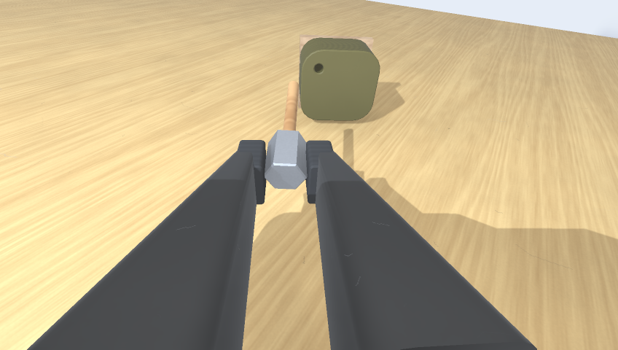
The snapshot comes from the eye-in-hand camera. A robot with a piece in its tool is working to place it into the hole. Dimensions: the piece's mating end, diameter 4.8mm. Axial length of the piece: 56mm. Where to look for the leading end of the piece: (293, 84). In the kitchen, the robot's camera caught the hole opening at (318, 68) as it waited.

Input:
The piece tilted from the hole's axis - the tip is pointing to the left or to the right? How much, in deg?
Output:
right, 6°

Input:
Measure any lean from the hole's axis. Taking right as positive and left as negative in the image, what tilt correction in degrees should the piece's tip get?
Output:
-6°

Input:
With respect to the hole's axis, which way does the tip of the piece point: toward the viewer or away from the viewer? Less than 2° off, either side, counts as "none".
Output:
toward

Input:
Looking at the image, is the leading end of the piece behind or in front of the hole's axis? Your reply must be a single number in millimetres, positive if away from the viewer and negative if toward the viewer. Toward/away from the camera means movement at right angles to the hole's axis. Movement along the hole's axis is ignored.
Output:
-10.3

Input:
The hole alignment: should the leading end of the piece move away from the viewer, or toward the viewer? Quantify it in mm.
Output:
away, 10.3 mm
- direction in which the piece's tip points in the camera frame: [0.02, -0.75, 0.66]
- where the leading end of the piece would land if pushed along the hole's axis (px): (292, 55)
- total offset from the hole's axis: 17.4 mm
